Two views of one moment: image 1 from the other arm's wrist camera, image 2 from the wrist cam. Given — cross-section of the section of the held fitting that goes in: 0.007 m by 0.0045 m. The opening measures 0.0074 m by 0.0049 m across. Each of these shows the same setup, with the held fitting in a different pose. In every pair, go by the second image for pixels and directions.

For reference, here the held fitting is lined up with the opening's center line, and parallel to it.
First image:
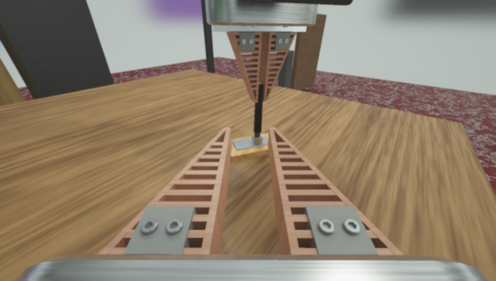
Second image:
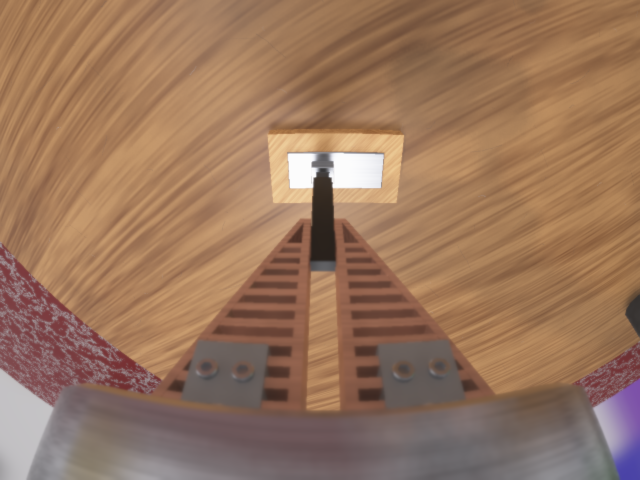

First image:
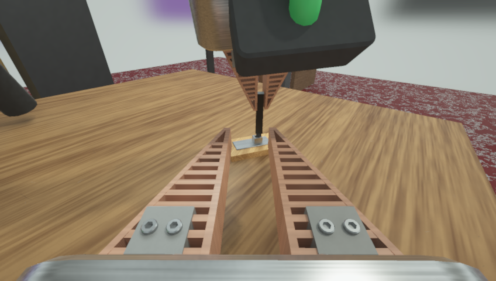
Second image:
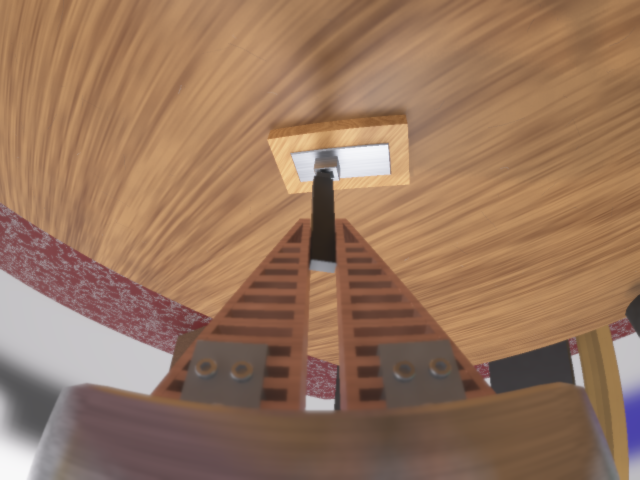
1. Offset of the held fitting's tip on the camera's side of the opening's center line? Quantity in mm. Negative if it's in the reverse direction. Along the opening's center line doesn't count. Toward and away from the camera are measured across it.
-0.2

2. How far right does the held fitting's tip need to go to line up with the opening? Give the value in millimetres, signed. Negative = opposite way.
+2.1

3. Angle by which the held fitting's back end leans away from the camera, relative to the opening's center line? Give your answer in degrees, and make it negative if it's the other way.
-19

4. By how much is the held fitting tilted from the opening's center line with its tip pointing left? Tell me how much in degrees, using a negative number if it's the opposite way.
+3

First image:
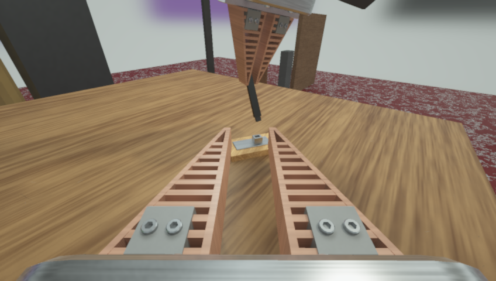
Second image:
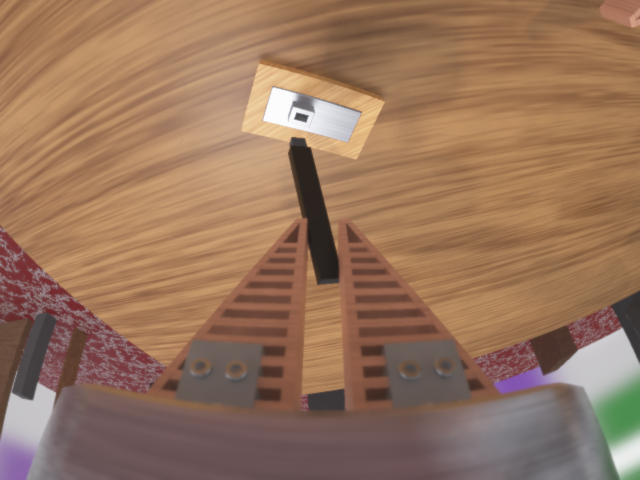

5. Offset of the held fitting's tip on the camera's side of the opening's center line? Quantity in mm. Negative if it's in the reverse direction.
-2.0

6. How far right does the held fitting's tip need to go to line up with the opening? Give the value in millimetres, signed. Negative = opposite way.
+3.0

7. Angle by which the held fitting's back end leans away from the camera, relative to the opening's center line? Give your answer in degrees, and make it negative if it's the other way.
+14

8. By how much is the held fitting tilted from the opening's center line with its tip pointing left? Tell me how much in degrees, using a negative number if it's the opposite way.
+6
